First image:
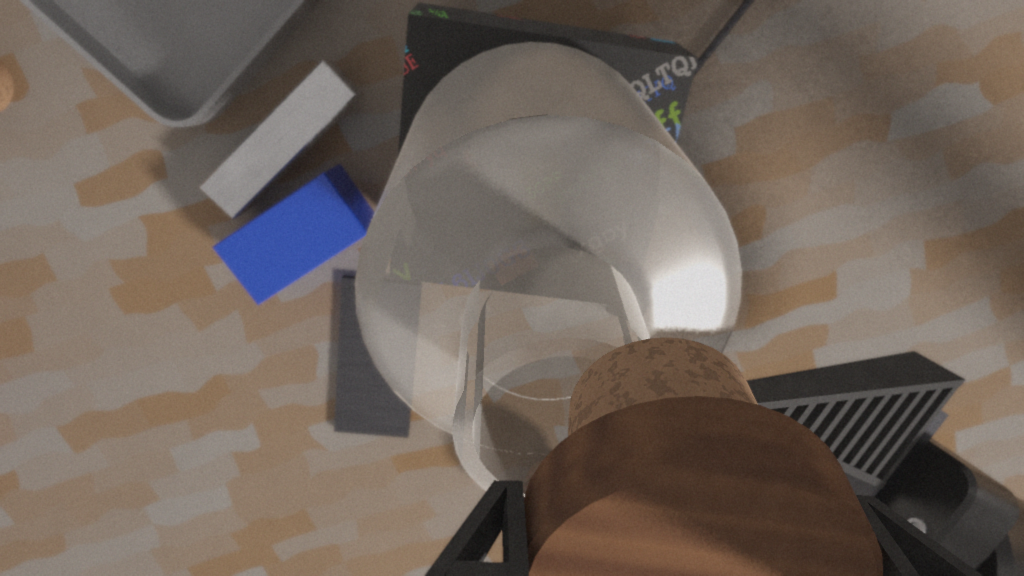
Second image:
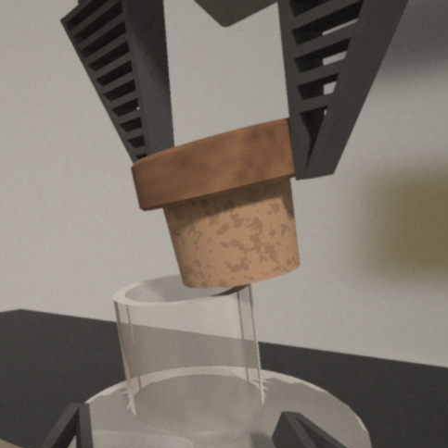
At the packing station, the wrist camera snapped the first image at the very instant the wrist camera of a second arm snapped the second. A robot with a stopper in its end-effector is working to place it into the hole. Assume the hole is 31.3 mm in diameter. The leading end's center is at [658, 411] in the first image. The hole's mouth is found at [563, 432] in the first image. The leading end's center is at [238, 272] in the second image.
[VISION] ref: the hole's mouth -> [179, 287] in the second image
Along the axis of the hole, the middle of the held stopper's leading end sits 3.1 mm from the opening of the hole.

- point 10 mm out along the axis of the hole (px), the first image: [568, 473]
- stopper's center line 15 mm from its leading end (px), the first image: [672, 480]
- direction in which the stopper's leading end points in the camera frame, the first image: [0.05, -0.51, 0.86]
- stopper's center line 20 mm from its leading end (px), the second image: [224, 198]
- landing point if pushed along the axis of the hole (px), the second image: [240, 284]
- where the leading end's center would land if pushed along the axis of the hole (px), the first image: [655, 399]

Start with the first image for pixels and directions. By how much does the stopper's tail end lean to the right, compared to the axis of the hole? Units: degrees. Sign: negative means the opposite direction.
-4

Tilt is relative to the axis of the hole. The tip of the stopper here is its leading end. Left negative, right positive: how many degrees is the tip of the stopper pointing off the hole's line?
4°

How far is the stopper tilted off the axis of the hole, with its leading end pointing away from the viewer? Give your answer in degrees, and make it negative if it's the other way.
-1

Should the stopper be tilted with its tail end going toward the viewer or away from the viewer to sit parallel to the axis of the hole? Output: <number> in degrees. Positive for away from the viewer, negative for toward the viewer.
-1

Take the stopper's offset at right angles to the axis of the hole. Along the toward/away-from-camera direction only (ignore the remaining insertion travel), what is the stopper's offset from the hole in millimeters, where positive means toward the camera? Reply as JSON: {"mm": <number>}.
{"mm": 3}

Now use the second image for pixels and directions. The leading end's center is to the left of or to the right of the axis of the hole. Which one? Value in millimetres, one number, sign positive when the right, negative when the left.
16

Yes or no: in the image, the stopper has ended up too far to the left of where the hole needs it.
No
